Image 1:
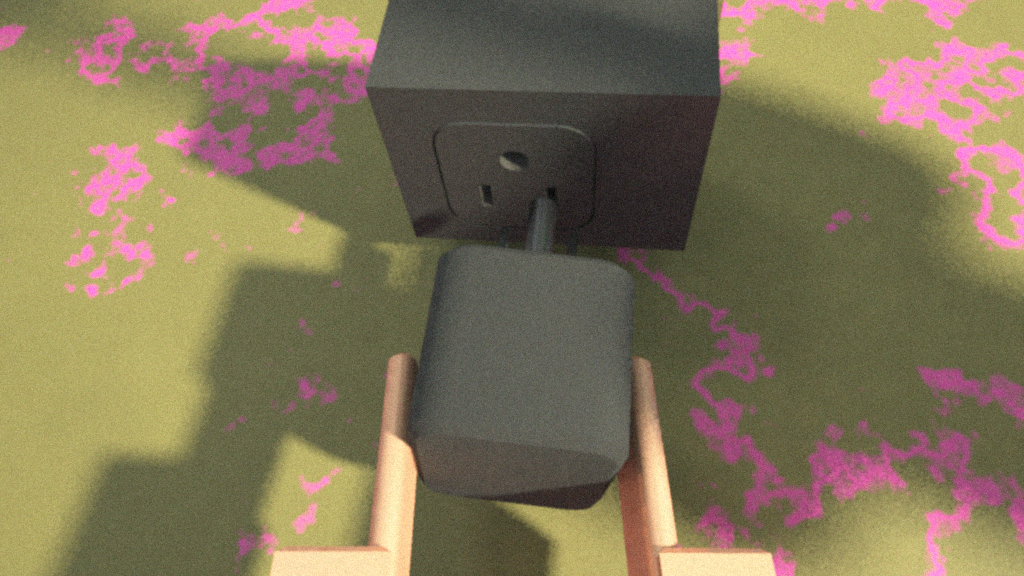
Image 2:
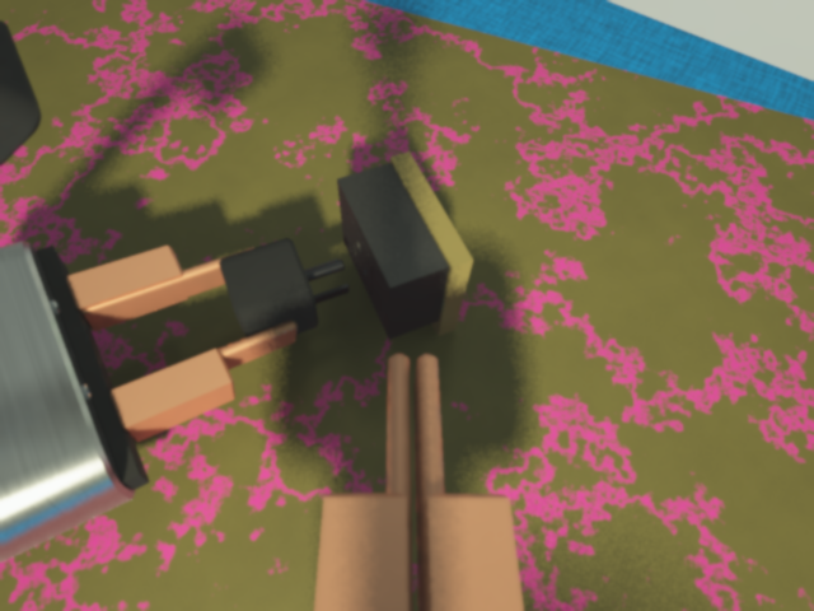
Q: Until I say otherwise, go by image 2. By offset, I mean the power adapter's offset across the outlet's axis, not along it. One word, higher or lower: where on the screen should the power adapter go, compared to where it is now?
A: higher

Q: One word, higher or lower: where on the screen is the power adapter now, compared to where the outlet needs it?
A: lower

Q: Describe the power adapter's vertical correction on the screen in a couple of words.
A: Move it up

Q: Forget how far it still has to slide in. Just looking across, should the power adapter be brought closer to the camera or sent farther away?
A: farther away
